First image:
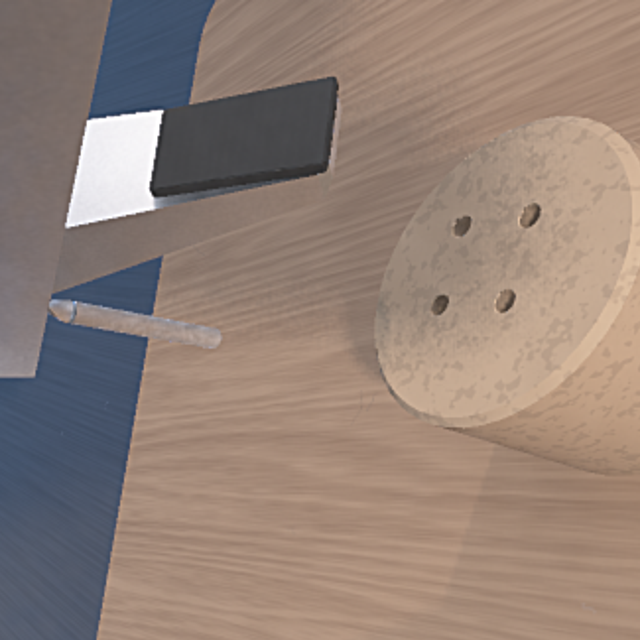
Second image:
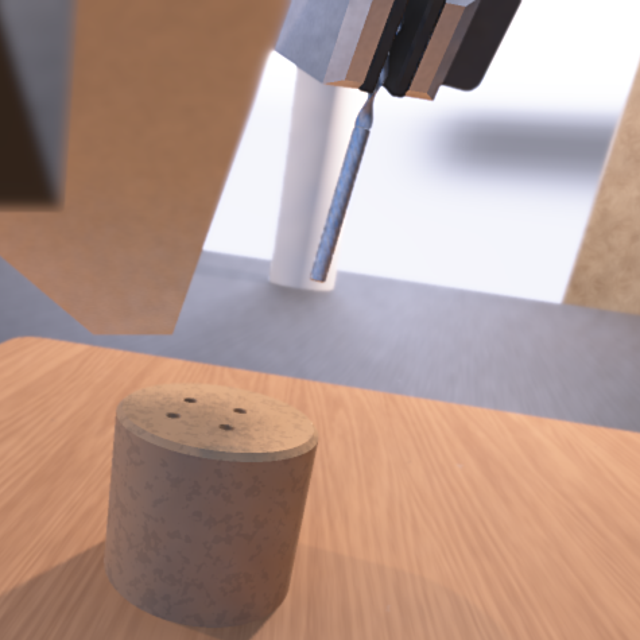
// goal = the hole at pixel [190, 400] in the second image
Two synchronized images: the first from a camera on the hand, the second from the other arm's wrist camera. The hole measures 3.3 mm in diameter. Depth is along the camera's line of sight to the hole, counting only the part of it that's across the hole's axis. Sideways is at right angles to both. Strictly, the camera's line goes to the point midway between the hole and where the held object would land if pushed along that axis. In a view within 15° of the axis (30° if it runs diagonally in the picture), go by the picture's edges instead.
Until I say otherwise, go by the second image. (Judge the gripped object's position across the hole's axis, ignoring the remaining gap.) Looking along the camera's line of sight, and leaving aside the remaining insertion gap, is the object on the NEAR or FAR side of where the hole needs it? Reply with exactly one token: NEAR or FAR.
NEAR
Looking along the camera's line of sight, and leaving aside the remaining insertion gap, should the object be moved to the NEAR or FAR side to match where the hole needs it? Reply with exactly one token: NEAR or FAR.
FAR
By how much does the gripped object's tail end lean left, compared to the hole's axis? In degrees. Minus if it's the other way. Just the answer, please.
-6
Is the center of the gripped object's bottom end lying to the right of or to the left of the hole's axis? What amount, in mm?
Right, 21.8 mm
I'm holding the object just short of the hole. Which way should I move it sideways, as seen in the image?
Left.
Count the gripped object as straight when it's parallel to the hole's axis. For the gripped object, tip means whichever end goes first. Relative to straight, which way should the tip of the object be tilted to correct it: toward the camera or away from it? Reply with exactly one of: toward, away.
away
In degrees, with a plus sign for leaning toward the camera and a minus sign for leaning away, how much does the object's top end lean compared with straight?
-2°
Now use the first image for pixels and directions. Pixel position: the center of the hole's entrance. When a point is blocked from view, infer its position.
(529, 216)
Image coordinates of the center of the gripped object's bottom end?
(216, 339)
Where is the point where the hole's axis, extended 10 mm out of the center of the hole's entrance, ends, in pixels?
(482, 193)
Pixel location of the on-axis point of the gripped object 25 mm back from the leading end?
(73, 312)
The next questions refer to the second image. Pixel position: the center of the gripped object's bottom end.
(316, 281)
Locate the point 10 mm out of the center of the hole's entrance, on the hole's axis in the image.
(195, 359)
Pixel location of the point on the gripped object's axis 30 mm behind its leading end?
(370, 99)
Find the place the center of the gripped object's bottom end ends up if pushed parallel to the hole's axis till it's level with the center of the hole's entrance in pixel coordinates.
(285, 455)
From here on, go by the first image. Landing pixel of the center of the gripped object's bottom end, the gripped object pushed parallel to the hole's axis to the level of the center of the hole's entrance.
(378, 390)
